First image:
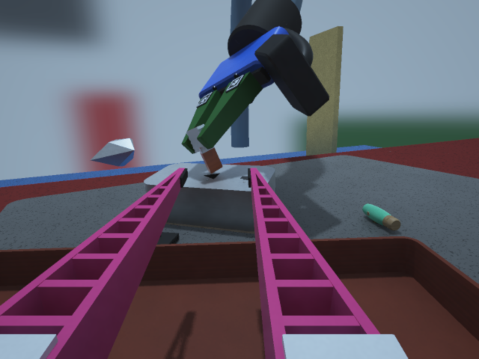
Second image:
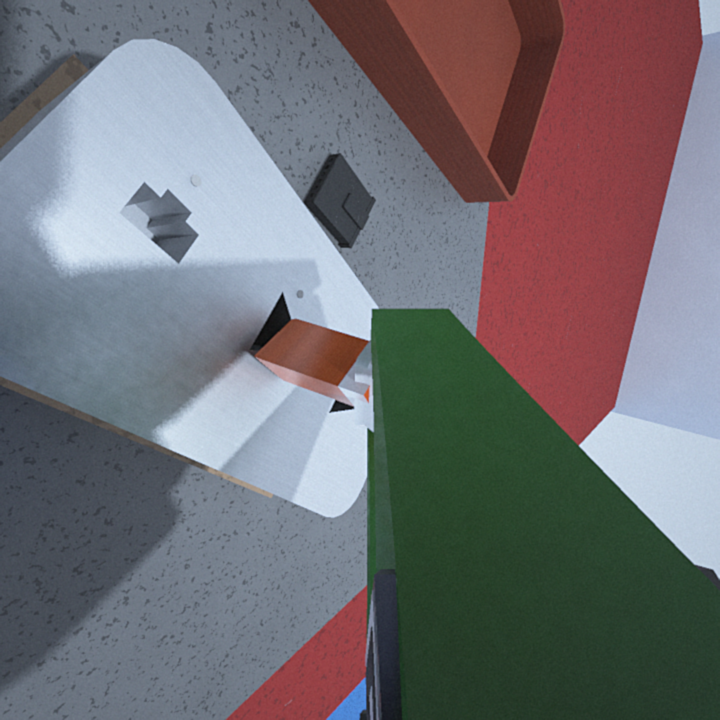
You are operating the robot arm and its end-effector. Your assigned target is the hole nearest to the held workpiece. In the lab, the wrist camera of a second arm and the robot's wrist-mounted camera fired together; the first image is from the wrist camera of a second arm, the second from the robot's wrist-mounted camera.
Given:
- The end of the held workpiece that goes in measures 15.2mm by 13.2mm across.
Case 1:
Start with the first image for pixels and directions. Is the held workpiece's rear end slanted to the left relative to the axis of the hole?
Yes
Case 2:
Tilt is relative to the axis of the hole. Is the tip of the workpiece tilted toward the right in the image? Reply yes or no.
yes
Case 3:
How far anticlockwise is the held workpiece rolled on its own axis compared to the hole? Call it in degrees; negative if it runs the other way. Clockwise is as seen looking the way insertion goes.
-25
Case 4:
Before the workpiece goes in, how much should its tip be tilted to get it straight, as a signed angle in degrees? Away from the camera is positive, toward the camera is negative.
+9°
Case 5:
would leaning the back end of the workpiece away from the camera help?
no
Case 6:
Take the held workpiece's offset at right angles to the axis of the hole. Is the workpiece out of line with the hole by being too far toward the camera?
No
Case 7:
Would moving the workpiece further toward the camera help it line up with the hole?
Yes
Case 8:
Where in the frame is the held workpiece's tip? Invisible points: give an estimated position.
[214, 171]
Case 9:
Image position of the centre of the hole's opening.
[212, 175]
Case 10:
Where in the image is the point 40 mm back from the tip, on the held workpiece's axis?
[196, 130]
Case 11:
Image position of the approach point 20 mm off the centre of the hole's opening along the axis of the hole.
[210, 154]
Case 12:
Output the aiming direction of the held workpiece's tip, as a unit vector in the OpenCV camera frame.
[0.39, 0.89, 0.22]
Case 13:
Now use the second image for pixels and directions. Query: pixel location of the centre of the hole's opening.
[279, 331]
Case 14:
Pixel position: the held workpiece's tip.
[276, 351]
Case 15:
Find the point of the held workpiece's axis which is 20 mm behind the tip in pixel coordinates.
[357, 378]
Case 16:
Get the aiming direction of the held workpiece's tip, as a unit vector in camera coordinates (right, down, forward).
[-0.90, -0.29, 0.32]
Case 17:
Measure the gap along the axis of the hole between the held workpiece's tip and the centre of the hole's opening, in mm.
2.8 mm
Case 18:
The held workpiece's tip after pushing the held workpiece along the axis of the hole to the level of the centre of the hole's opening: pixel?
[268, 350]
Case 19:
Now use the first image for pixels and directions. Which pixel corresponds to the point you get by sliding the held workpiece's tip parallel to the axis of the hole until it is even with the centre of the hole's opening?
[214, 173]
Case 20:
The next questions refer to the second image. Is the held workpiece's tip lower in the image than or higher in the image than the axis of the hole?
Lower
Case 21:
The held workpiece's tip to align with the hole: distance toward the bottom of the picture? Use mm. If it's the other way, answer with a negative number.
-4.6
